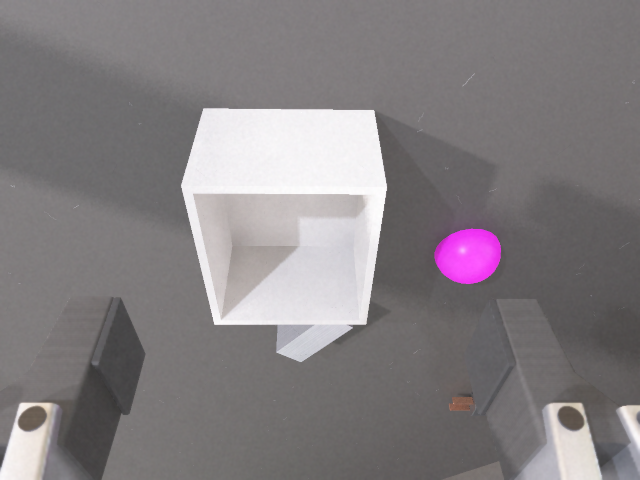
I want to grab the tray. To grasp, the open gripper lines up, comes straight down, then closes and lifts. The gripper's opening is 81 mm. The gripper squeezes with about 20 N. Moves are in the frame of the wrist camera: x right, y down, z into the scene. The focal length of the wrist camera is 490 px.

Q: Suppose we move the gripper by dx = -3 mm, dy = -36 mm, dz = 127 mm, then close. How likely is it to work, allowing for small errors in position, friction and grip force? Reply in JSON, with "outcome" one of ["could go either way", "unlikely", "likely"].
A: {"outcome": "unlikely"}

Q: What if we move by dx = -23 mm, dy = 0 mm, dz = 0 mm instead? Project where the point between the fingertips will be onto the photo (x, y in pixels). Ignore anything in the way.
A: (208, 328)

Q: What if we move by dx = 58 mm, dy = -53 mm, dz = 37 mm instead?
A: (494, 139)
